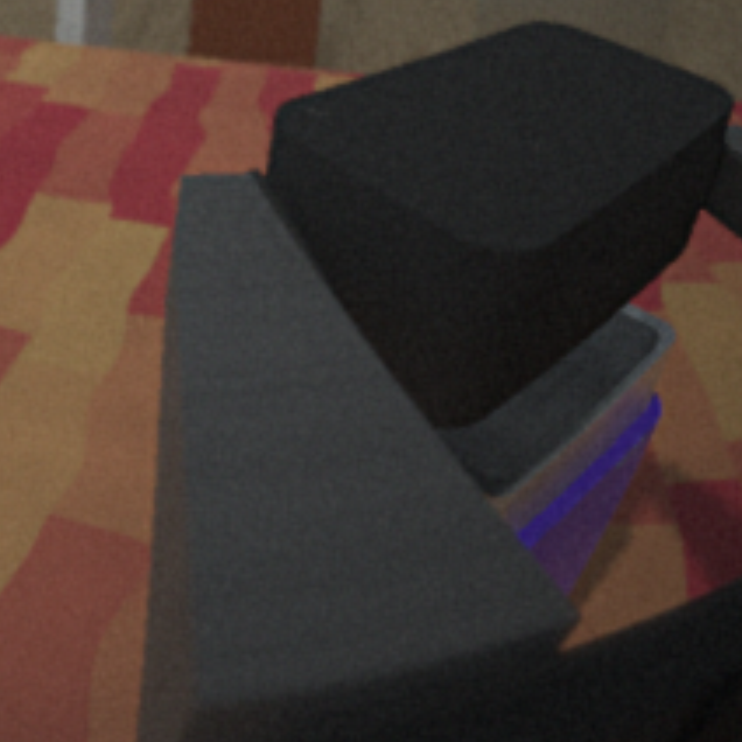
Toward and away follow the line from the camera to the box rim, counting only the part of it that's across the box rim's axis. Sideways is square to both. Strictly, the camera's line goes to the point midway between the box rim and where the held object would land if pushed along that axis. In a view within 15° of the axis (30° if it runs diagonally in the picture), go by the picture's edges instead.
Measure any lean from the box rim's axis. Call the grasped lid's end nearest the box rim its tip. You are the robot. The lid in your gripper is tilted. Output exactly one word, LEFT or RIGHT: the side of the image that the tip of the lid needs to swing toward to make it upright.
RIGHT
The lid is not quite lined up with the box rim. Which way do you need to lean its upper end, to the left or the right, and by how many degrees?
To the left, 2°
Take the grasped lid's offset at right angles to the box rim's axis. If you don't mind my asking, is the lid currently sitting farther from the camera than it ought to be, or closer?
closer
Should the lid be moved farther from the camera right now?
Yes
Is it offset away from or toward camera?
Toward
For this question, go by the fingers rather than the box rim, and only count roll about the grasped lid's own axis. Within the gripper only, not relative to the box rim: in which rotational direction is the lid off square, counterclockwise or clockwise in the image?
Counterclockwise
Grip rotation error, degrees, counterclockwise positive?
+24°
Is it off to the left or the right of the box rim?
left
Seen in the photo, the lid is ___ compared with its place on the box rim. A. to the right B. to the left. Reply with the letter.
B
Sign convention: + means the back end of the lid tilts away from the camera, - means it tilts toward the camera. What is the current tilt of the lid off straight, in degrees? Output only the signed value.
-2
